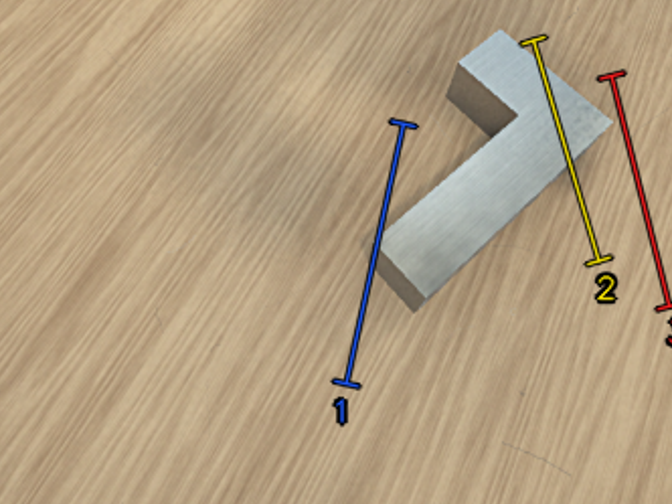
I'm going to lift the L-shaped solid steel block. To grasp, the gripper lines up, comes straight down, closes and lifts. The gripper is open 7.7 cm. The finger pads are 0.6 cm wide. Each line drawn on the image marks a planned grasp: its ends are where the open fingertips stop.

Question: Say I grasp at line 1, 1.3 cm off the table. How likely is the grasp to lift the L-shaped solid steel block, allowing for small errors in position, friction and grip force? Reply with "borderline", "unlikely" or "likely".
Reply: unlikely
